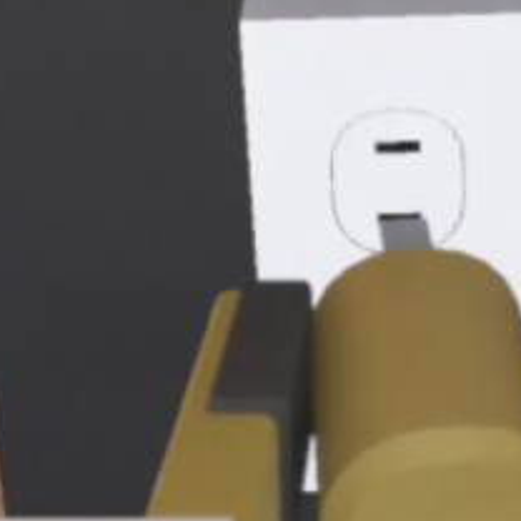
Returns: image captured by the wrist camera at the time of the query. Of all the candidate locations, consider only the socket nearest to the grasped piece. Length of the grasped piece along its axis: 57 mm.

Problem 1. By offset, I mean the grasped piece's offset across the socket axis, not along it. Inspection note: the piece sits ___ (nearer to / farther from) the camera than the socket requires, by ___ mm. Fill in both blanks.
Nearer to, 8.2 mm
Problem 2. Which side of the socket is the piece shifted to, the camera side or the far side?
The camera side, 8.2 mm.
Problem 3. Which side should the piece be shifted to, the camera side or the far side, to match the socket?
The far side, 8.2 mm.
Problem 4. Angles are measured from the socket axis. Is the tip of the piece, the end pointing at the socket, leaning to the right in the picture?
No
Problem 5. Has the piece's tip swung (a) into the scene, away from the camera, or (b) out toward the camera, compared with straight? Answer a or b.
a
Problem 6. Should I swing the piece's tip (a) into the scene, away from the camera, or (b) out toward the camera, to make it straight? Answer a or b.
b
